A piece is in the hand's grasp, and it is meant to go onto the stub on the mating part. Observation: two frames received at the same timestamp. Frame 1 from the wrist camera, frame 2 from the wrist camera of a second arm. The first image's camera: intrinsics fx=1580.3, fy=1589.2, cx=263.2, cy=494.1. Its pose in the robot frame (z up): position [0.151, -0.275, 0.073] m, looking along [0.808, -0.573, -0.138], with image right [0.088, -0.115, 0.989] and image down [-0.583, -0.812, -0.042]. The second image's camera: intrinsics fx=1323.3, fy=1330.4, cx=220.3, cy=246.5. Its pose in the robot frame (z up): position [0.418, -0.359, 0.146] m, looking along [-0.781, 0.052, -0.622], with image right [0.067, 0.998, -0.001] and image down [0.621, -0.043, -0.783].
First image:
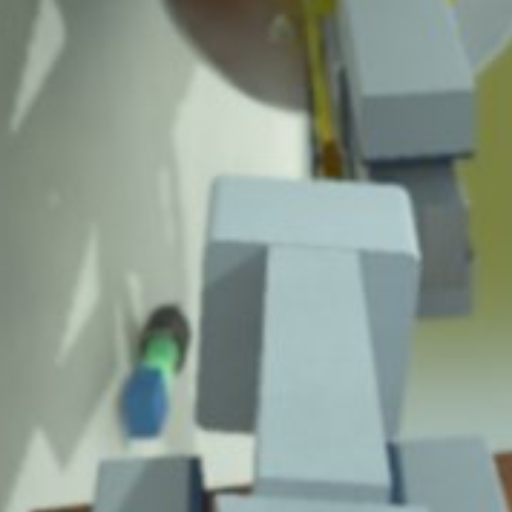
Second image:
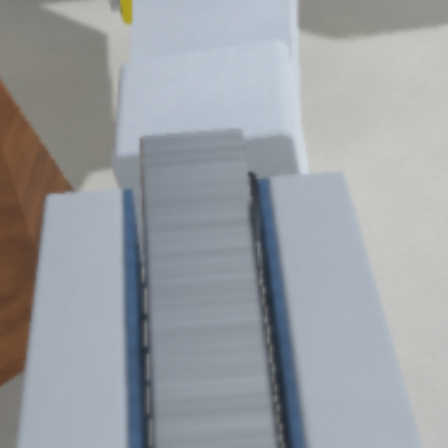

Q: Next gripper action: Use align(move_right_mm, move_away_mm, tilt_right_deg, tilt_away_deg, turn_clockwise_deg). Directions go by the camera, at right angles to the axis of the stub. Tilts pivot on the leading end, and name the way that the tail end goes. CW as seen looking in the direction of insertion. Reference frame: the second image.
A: align(-2.0, -13.1, -4, -2, -8)
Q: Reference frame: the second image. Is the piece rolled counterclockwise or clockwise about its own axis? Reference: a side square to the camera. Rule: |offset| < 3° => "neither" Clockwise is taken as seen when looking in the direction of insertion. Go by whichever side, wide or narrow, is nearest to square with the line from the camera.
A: clockwise
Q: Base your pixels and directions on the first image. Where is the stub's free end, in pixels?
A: (420, 250)
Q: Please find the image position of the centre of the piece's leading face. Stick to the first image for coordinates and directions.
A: (302, 271)
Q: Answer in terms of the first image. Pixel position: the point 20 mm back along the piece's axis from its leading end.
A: (304, 358)
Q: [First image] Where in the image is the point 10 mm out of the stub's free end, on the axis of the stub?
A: (430, 293)
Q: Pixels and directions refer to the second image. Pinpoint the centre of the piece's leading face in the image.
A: (216, 213)
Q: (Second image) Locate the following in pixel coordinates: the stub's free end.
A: (194, 171)
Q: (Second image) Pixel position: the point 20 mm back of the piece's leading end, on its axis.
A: (216, 105)
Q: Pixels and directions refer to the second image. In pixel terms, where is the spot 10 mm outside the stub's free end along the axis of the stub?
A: (189, 109)
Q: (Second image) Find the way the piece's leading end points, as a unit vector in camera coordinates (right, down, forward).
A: [0.00, 0.69, -0.73]
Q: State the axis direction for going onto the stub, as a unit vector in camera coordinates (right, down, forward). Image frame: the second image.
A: [0.07, 0.70, -0.71]
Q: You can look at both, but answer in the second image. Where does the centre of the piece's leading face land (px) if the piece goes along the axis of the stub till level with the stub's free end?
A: (221, 259)
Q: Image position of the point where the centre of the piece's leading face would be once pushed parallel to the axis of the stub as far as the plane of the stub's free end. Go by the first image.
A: (299, 240)
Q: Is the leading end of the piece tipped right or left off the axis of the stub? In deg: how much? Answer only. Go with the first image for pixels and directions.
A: 1° right
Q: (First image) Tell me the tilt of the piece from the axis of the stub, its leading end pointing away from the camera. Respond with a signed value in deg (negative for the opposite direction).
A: 4
